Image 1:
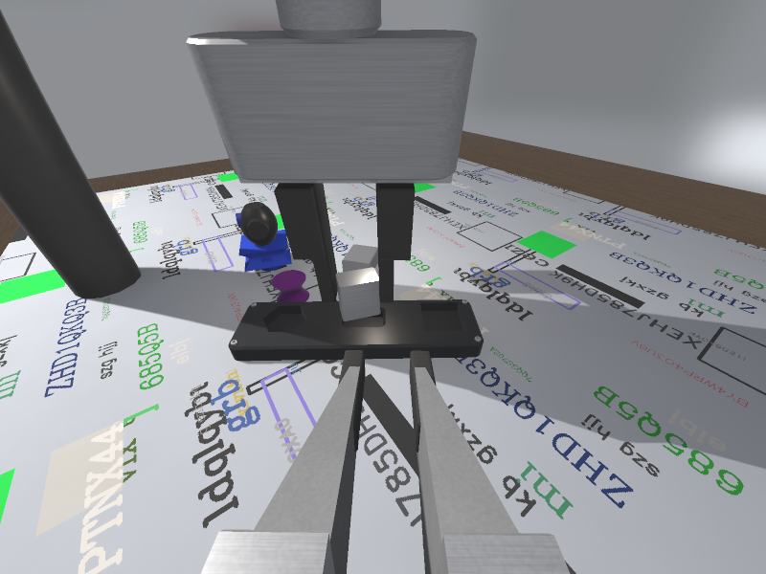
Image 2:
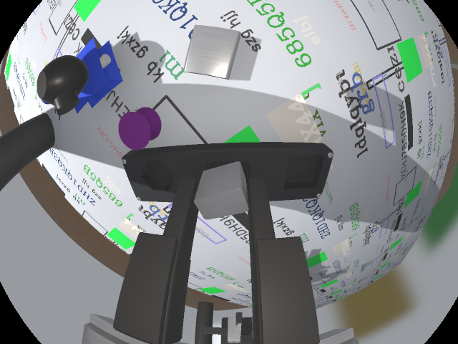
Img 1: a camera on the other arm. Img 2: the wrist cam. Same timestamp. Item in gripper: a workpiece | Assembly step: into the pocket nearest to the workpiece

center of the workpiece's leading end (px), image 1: (359, 310)
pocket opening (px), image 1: (364, 316)
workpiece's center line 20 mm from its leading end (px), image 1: (358, 292)
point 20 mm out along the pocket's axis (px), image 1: (362, 299)
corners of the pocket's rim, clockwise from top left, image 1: (345, 309), (383, 308), (383, 325), (343, 325)
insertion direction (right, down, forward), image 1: [0.00, 0.80, 0.60]
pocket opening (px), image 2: (228, 174)
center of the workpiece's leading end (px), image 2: (224, 176)
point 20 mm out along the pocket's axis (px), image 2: (228, 188)
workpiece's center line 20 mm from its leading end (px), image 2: (222, 190)
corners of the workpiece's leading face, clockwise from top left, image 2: (201, 171), (239, 160), (246, 180), (210, 190)
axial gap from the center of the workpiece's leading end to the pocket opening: 5.7 mm
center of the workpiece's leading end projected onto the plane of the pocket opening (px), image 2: (224, 172)
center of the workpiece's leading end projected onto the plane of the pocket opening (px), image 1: (360, 315)
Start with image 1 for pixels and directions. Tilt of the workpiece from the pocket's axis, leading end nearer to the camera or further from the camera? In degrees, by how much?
0 deg
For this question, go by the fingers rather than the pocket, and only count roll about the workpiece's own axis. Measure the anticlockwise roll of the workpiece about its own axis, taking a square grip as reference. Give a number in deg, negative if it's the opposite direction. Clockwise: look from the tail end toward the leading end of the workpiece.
17
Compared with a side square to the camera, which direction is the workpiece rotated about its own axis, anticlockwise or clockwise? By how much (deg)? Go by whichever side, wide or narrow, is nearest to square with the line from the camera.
10 deg anticlockwise
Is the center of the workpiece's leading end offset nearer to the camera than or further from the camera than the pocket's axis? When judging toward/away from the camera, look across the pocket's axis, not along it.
further
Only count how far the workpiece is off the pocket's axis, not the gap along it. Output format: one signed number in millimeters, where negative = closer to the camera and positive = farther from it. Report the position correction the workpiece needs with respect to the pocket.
-2.6
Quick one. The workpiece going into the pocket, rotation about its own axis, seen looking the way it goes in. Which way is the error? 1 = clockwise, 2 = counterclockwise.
2
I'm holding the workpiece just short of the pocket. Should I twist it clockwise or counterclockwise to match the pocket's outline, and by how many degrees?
Clockwise, 15 degrees.
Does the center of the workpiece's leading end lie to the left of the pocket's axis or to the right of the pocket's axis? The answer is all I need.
left
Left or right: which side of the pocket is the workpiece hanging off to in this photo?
left
